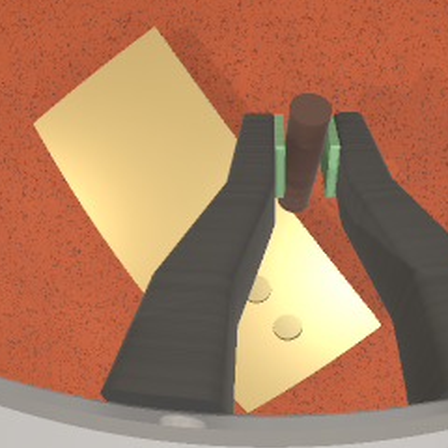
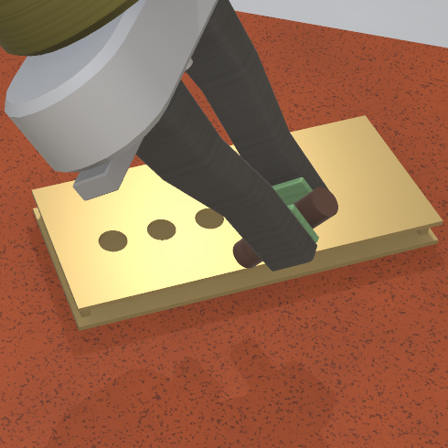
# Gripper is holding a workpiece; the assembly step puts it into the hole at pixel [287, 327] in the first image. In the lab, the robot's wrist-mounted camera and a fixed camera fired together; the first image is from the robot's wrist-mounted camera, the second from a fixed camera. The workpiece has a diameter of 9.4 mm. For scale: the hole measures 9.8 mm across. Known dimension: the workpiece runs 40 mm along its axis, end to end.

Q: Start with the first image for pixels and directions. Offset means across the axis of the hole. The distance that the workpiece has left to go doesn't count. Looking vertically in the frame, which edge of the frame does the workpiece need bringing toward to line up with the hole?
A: The bottom edge

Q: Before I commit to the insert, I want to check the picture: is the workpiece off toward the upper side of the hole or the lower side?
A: It's off toward the upper side in the picture.

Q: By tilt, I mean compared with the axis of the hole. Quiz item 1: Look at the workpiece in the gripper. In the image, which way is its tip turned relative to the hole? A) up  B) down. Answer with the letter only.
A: B

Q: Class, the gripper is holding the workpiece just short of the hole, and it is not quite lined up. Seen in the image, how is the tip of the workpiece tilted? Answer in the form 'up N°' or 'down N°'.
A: down 33.7°

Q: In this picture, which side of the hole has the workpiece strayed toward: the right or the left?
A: It has strayed toward the right.

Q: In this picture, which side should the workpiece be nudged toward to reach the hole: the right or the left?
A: It should be nudged toward the left.

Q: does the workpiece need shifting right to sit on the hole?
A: no

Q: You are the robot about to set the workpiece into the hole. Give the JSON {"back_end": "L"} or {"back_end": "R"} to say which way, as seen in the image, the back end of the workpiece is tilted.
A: {"back_end": "R"}

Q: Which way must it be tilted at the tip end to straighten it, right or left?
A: right

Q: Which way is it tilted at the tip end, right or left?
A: left
